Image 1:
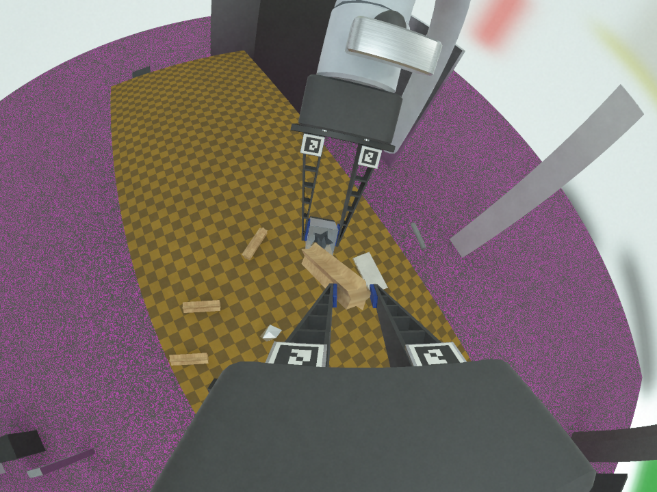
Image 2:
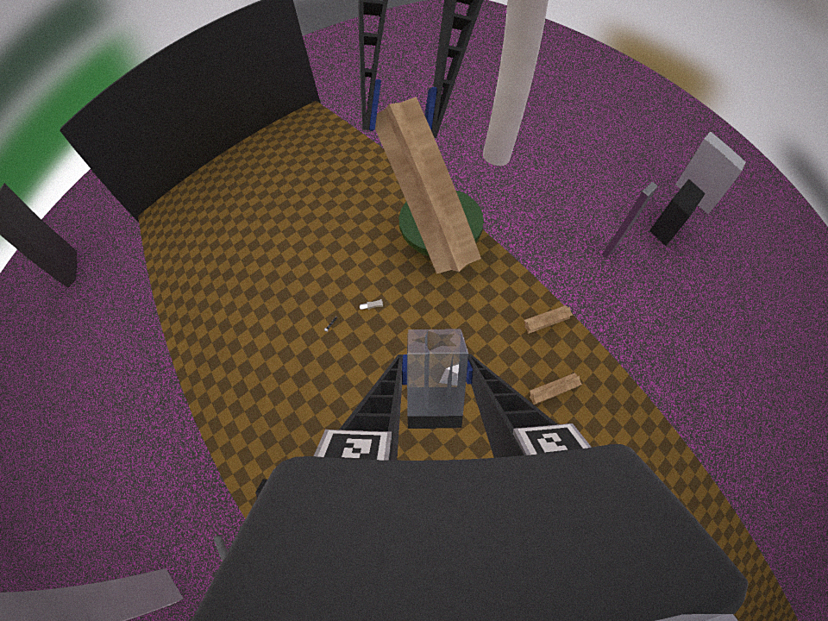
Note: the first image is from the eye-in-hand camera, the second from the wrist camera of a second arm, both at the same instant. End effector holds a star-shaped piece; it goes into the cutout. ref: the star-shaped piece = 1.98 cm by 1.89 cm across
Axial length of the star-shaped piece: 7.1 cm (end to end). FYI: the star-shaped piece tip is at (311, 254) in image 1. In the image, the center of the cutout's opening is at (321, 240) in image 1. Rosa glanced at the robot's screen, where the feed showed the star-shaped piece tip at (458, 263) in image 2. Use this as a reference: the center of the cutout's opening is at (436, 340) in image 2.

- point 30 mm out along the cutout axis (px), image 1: (323, 251)
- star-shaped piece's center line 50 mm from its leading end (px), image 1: (342, 282)
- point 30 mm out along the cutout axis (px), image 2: (437, 275)
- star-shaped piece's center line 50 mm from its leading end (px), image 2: (414, 153)
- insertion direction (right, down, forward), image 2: [0.00, 0.93, 0.36]
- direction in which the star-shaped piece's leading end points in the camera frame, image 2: [0.38, 0.85, 0.36]
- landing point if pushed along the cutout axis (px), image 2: (455, 337)
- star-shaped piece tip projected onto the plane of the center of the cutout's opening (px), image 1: (311, 242)
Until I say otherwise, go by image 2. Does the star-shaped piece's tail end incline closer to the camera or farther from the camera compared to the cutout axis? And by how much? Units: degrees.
closer, 4°
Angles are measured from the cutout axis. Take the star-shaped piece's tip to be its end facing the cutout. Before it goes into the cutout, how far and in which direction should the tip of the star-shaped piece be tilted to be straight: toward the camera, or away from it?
4° toward the camera
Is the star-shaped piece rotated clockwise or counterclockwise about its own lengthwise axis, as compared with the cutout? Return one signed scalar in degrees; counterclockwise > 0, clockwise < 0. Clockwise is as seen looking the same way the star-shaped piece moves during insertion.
10
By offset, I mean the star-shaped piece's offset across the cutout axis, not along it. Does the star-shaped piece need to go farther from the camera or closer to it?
Closer to the camera, by 3.7 mm.
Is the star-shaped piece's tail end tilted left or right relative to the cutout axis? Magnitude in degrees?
left, 22°
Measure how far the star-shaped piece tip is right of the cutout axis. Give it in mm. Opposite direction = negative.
8.8
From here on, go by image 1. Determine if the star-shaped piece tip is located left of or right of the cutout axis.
left
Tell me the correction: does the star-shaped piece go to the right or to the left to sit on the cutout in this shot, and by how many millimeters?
To the right, 9.5 millimeters
